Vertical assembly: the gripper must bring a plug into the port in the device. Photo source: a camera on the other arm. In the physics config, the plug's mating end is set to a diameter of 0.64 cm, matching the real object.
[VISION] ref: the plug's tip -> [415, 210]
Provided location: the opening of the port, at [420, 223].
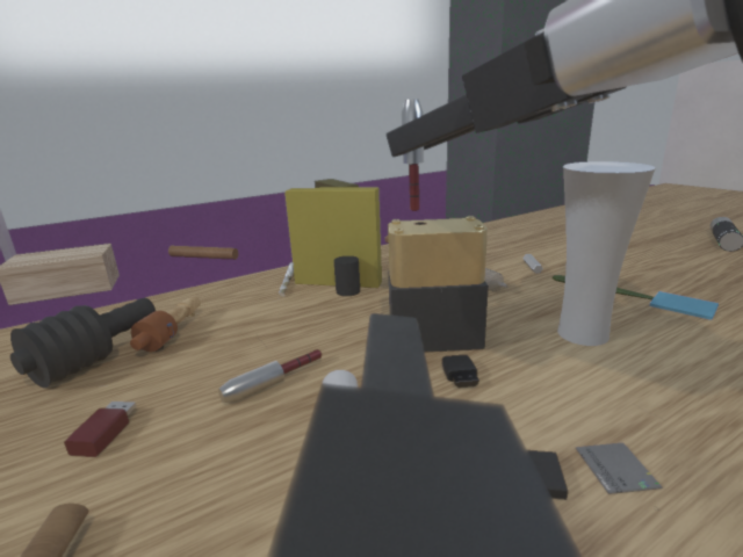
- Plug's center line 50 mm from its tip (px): [412, 128]
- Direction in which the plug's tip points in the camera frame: [0.07, 0.93, 0.36]
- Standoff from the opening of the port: 8.8 mm
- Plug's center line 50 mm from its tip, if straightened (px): [414, 128]
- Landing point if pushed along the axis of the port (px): [415, 223]
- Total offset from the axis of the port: 3.4 mm
